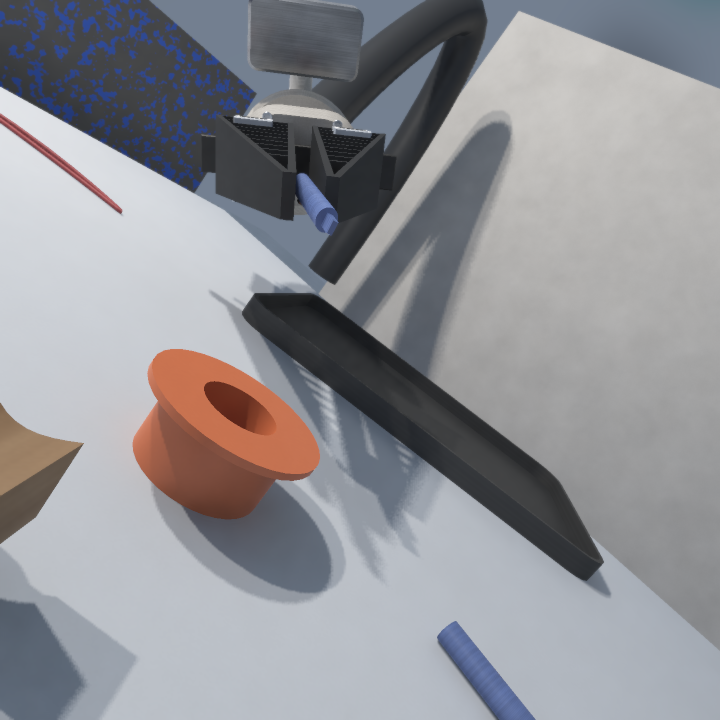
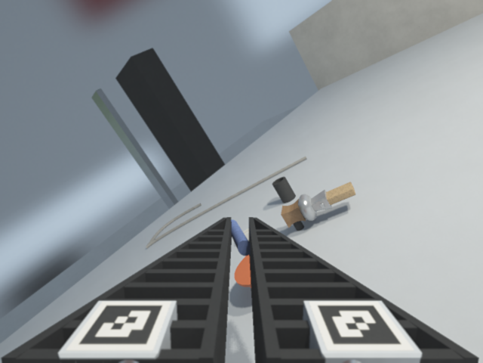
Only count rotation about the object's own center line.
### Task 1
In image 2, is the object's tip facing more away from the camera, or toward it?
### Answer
away

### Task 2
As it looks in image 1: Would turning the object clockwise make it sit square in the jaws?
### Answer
no

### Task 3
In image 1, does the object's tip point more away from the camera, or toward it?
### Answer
toward

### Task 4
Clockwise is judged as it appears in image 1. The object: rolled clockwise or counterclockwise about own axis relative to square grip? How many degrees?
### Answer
clockwise, 23°
